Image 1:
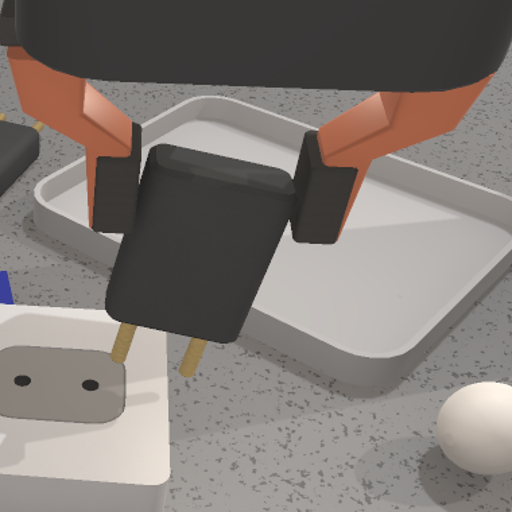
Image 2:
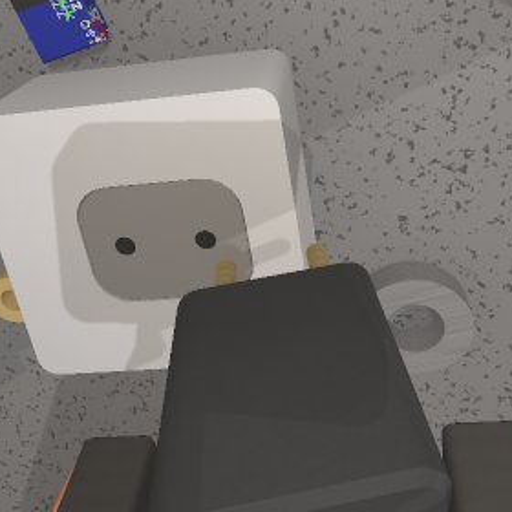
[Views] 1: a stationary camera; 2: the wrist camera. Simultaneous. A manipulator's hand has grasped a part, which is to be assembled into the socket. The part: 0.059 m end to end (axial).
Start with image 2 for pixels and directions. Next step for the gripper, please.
Swing the part's tail end 8° left and 7° farther from the camera, pivoting on its leading end. Move the part 23 mm left and 11 mm farther from the camera. Then guide it straight in.
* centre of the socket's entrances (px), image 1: [56, 382]
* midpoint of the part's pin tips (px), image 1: [151, 366]
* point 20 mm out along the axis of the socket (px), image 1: [58, 326]
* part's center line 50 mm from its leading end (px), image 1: [212, 202]
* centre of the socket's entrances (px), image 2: [165, 243]
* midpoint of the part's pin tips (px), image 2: [271, 259]
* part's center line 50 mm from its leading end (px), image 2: [297, 482]
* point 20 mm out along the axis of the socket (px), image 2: [136, 304]
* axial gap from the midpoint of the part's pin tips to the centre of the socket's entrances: 9 mm
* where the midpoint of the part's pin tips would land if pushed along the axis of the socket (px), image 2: [275, 235]
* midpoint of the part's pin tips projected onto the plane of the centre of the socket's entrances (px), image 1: [148, 389]
